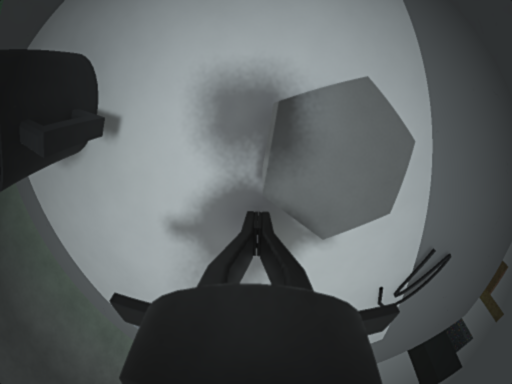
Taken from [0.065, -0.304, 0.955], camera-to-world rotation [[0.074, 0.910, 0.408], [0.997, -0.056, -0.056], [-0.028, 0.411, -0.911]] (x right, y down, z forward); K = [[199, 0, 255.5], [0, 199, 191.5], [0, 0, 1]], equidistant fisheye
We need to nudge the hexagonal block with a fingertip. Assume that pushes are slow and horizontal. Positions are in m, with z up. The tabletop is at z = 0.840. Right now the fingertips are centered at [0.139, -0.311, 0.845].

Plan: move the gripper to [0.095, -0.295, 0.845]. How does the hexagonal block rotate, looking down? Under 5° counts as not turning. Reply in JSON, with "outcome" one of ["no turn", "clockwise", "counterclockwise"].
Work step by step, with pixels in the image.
The push goes from [257, 225] to [280, 160].
In the image, it goes mostly up.
The center of mass is at [334, 155]. Projected to the push's height, it's at [327, 149].
The push's line passes left of the center of mass.
Pushing up, left of the center of mass, turns it clockwise.
Answer: {"outcome": "clockwise"}
